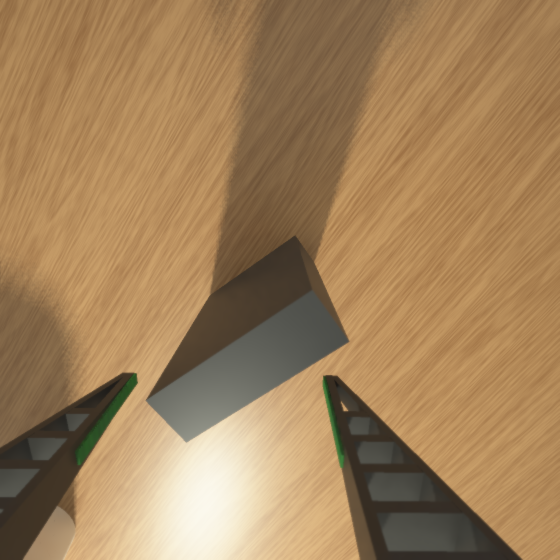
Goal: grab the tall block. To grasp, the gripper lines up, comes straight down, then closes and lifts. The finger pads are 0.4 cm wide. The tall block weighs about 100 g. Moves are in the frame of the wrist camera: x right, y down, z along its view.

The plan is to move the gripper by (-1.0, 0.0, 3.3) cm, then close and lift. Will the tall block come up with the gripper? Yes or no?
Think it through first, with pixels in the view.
Open fingertips: (146, 356) and (290, 358)
Their height above the table: 4.8 cm
Way in: clear.
The fingers overlap it by 4.9 cm from their tips.
They only catch its edge, so the first finger pushes it aside.
Answer: No
